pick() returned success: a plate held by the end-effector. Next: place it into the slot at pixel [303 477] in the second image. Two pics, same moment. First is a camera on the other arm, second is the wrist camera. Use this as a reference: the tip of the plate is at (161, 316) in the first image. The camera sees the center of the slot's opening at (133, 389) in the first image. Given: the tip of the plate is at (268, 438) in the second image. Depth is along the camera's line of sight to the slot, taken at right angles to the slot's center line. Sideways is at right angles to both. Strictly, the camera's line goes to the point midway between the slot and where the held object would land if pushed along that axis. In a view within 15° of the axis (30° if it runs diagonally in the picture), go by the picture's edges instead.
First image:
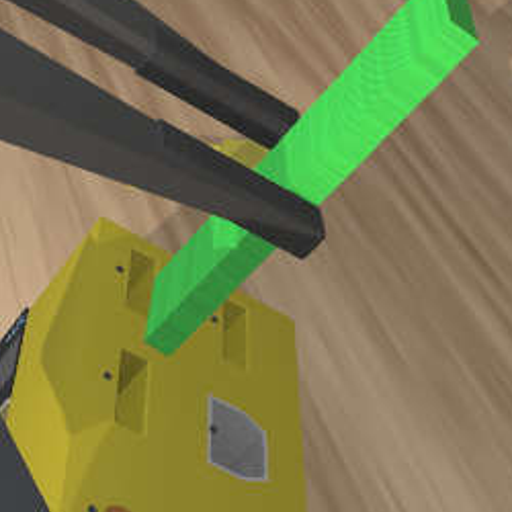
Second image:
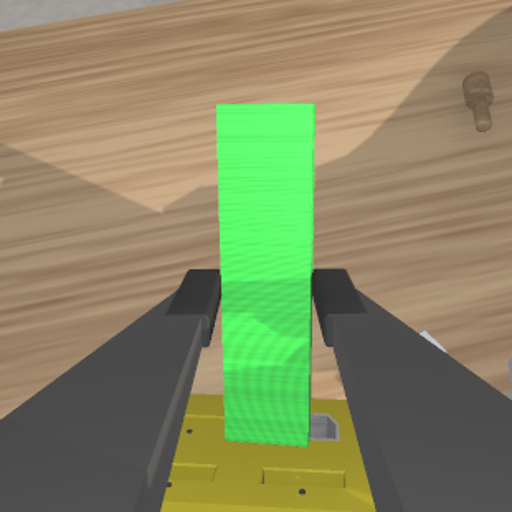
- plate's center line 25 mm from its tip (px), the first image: (230, 243)
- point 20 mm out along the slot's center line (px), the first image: (183, 333)
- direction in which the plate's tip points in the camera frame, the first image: [-0.54, 0.62, 0.57]
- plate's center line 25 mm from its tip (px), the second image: (267, 355)
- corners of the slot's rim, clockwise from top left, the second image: (263, 468), (343, 472), (344, 486), (261, 482)
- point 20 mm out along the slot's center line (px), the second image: (303, 416)
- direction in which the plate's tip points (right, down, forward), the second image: [0.01, 0.96, 0.26]
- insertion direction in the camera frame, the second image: [0.01, 0.95, 0.30]
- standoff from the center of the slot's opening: 14.0 mm
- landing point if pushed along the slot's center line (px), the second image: (268, 480)
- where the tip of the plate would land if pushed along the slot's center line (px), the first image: (127, 355)
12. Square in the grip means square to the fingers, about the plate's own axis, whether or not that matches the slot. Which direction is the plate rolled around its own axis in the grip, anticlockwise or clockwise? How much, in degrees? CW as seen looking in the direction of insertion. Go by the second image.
9 degrees clockwise
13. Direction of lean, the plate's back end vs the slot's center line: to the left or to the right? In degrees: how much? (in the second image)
0 degrees
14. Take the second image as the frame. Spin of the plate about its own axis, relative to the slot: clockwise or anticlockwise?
clockwise
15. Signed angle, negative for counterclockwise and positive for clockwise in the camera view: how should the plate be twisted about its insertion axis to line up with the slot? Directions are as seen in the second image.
-4°
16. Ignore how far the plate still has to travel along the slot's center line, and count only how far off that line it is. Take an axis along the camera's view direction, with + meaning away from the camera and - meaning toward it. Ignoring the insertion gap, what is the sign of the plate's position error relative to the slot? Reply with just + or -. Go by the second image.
-
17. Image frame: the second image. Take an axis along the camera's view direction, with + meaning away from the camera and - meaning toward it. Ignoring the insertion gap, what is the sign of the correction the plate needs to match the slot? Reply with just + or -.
+
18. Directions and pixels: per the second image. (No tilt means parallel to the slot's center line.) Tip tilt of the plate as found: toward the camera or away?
As found, the tip is tilted 2° toward the camera.
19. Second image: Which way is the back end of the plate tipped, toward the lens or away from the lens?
Away from the lens
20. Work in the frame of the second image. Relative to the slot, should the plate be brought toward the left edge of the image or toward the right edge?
It should be brought toward the right edge.
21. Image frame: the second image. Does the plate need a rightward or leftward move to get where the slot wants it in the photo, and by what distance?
Rightward, 10.1 mm
